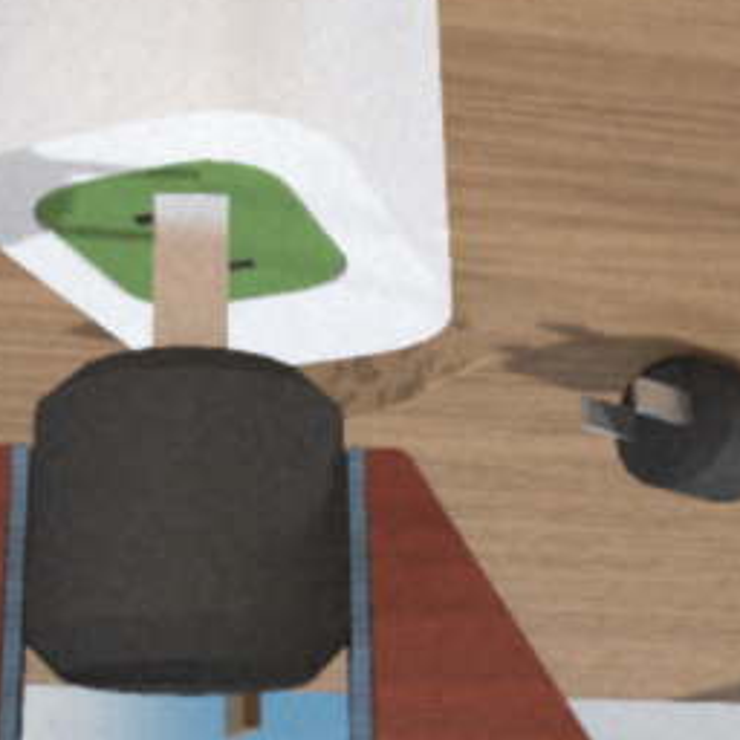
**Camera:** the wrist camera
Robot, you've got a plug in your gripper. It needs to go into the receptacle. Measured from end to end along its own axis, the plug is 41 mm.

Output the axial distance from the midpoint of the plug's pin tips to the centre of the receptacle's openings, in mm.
2 mm
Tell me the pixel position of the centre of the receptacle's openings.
(196, 242)
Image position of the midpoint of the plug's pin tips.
(191, 226)
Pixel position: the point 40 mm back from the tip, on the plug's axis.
(186, 671)
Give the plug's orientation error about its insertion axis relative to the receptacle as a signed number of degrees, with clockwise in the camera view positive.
24°
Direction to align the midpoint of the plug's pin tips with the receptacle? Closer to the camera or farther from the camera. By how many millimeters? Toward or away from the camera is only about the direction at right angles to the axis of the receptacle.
farther, 7 mm
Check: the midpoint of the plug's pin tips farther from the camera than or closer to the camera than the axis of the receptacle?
closer
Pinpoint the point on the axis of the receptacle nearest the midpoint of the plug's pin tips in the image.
(196, 259)
